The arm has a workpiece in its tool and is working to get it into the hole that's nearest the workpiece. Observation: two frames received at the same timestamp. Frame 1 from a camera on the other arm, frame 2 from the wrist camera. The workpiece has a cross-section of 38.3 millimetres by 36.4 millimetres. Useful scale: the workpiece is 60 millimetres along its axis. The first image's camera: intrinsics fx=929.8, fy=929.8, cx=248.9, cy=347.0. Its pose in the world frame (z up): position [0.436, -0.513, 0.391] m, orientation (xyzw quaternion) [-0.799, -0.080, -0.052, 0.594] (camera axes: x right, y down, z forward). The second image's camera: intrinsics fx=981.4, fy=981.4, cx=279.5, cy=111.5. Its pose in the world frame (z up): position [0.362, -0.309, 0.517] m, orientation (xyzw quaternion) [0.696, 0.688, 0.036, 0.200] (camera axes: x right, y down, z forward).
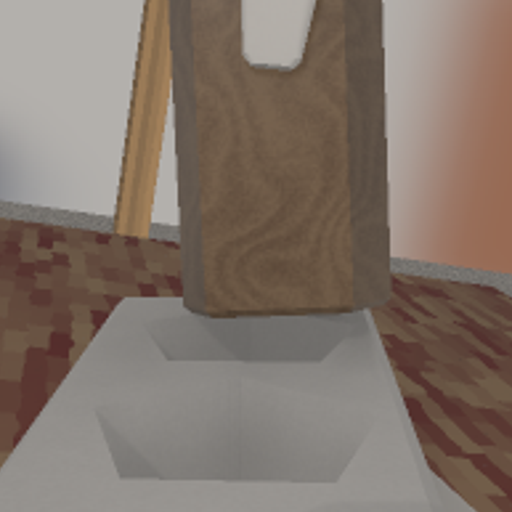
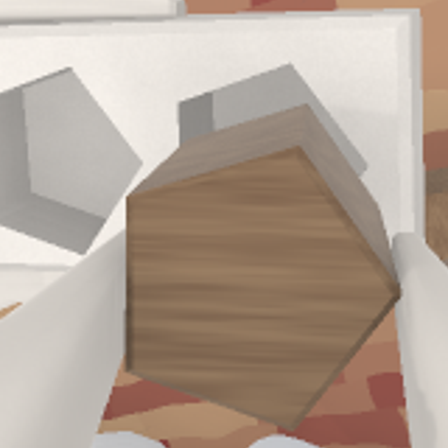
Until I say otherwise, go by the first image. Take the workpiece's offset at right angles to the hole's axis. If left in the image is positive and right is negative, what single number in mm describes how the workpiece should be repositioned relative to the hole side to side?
+7 mm
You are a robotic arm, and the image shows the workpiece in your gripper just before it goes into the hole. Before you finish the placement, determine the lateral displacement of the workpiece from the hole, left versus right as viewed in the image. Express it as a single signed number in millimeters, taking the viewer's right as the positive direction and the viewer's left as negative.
+7 mm
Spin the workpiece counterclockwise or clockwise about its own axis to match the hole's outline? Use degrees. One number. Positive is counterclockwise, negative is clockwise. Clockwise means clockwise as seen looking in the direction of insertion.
+3
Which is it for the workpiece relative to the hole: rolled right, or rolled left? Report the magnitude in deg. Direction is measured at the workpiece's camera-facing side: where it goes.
Left, 3 deg
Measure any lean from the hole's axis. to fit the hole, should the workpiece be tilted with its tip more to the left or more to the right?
left
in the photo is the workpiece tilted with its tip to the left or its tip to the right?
right
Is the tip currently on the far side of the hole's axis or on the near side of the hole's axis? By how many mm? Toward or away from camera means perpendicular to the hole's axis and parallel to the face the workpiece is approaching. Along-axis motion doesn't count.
Far side, 3 mm
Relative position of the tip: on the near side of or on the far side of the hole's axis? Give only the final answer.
Far side
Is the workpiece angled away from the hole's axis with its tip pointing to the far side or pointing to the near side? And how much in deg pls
Near side, 11 deg
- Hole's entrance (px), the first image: [247, 333]
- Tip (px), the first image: [284, 310]
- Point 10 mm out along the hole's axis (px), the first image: [247, 277]
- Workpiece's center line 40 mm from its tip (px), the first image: [275, 80]
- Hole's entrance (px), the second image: [262, 164]
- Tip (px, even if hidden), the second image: [272, 201]
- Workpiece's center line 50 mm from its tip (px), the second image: [254, 270]
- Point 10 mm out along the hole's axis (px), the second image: [249, 175]
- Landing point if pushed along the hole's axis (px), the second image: [277, 197]
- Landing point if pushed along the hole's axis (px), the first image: [284, 330]
